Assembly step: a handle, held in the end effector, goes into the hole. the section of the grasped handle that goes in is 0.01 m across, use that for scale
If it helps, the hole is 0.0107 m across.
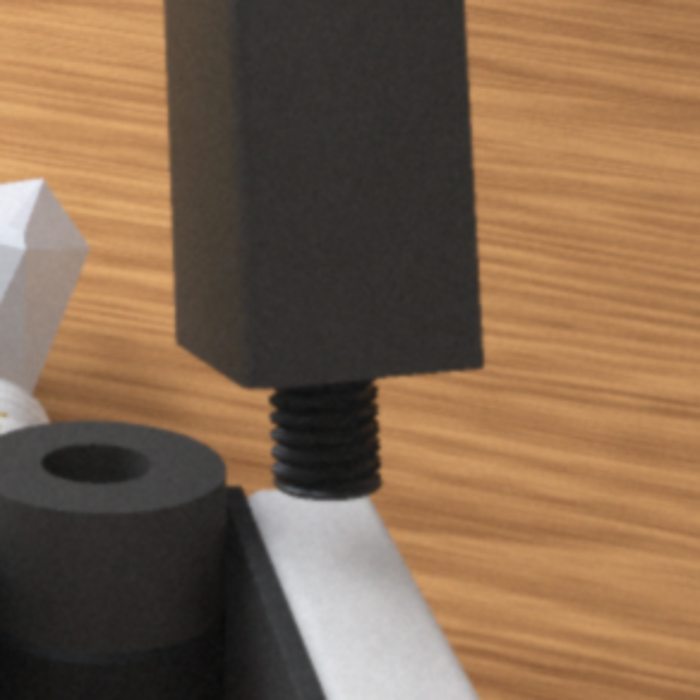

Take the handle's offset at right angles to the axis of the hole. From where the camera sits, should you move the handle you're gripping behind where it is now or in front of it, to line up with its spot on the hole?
Behind

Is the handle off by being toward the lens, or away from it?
Toward the lens, 4.8 mm.
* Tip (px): (326, 485)
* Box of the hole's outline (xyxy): [41, 444, 151, 483]

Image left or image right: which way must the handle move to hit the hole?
Image left

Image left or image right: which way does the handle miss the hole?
Image right

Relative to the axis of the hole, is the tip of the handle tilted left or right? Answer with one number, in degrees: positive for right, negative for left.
3

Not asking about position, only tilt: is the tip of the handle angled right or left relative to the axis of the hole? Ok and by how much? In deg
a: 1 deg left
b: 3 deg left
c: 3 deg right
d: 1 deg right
c
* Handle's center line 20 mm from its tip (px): (317, 267)
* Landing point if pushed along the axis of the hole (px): (326, 493)

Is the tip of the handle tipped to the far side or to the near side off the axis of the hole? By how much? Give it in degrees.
Near side, 4 deg

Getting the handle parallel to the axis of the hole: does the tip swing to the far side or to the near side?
Far side
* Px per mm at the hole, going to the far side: 3.8
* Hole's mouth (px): (96, 463)
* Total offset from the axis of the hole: 21.7 mm
